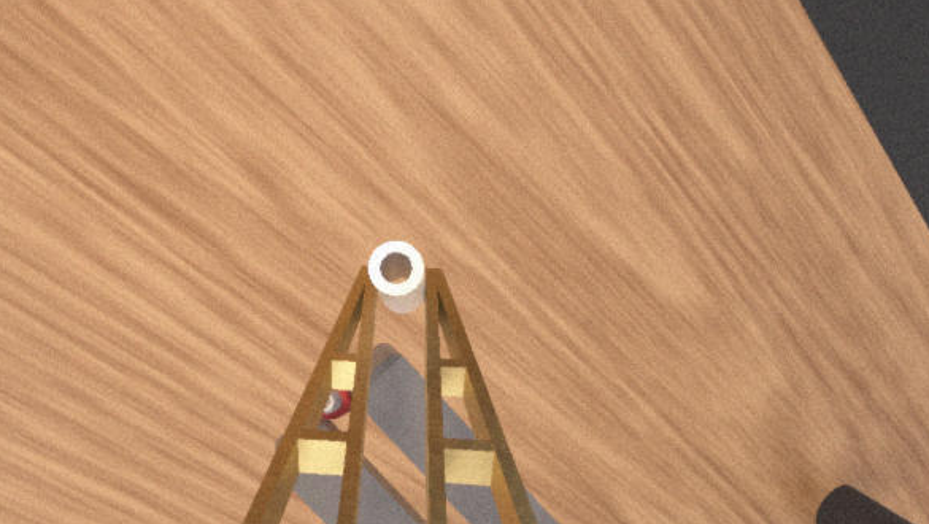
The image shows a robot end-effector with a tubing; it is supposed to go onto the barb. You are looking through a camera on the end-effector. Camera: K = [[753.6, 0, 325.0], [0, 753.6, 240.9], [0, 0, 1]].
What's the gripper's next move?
Tilt the tubing's tail end 3° right, pivoting on its leading end. Move the tubing 14 mm left and 19 mm down in the image. Then guide it straight on.
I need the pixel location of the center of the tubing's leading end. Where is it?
(402, 291)
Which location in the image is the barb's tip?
(324, 402)
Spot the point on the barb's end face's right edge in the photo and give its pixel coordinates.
(333, 402)
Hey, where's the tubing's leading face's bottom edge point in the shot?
(403, 313)
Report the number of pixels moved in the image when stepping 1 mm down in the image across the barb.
5.6
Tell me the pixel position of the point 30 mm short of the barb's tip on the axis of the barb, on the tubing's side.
(305, 406)
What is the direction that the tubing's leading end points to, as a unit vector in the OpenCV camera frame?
[0.14, 0.19, 0.97]
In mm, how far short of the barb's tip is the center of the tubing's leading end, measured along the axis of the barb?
Unclear when looking along the axis: roughly 0 to 14 mm. A side view would help.
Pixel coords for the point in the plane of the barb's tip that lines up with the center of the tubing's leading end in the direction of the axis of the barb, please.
(402, 296)
